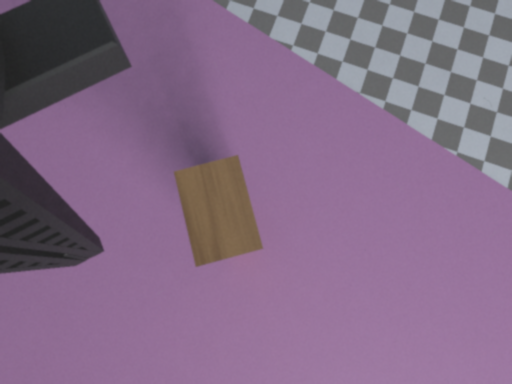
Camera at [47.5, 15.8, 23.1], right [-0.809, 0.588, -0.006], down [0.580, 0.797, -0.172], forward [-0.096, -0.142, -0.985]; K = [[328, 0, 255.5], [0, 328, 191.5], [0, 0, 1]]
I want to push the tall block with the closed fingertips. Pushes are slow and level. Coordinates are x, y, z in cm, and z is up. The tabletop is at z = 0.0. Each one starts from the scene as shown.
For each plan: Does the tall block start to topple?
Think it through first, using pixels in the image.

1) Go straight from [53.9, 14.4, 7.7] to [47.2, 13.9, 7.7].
Center of mass: [231, 223]
Path: [125, 307] to [240, 211]
The push is 7.7 cm up, and the edge of the base is 1.4 cm past the center of mass.
Tipping takes table friction over about 0.2, and most tables have more.
Answer: Yes.

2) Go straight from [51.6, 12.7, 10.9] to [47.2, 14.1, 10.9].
Center of mass: [231, 223]
Path: [118, 246] to [239, 206]
The push is 10.9 cm up, and the edge of the base is 1.2 cm past the center of mass.
Tipping takes table friction over about 0.1, and most tables have more.
Answer: Yes.
